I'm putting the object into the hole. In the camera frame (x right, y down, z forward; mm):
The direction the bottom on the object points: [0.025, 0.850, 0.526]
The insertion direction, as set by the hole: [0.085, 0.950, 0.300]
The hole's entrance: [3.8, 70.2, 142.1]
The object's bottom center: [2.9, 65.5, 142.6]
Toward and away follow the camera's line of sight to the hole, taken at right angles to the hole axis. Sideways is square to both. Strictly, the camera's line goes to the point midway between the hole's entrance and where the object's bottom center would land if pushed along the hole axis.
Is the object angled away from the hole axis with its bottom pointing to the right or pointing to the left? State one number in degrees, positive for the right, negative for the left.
-2.6

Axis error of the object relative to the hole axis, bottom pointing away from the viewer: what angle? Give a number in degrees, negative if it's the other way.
14.4

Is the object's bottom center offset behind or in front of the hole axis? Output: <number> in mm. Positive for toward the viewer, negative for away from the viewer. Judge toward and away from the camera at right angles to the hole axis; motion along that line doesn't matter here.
-1.9

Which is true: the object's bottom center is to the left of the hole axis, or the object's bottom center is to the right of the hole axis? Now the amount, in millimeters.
Left, 0.4 mm
